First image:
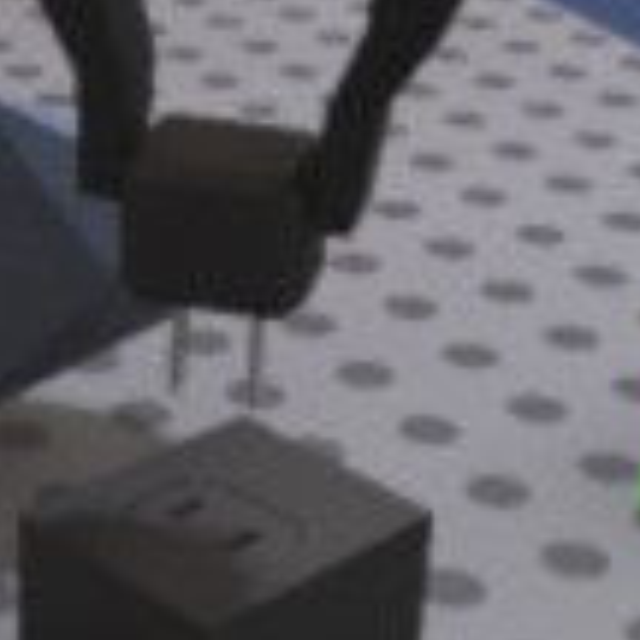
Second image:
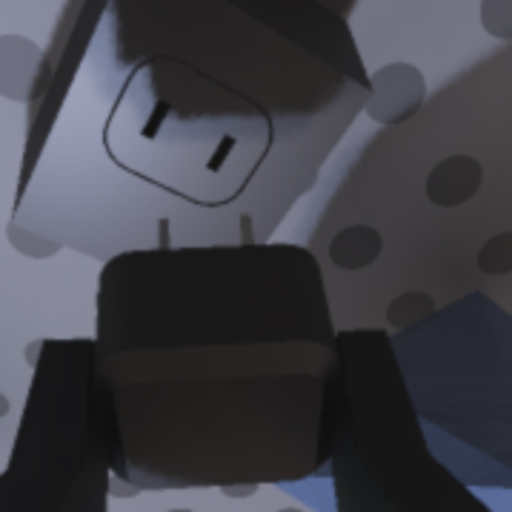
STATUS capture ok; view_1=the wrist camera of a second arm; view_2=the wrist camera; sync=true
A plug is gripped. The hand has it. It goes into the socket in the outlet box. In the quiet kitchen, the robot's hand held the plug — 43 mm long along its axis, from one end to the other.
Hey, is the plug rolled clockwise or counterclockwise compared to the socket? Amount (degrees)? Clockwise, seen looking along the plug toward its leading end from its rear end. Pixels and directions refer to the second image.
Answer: Counterclockwise, 31.4 deg

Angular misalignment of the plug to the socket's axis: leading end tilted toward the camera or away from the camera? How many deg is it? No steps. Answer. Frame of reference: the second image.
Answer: Away, 0.4 deg

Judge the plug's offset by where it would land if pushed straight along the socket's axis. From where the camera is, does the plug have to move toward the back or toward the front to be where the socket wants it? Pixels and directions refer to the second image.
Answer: front

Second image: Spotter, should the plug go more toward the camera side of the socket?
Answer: Yes

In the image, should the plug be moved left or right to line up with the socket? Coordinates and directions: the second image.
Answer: Left

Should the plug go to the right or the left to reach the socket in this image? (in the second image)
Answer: The left
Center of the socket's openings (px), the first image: (214, 523)
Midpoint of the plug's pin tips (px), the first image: (216, 391)
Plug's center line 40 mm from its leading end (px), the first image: (227, 158)
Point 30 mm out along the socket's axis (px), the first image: (222, 358)
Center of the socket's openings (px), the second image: (188, 137)
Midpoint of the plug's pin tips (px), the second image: (205, 232)
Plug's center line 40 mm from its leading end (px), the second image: (219, 420)
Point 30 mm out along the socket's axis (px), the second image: (196, 243)
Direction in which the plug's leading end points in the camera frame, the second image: [-0.08, -0.76, 0.64]
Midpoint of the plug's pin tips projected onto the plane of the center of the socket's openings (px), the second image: (199, 156)
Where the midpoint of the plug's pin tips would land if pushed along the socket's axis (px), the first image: (210, 511)
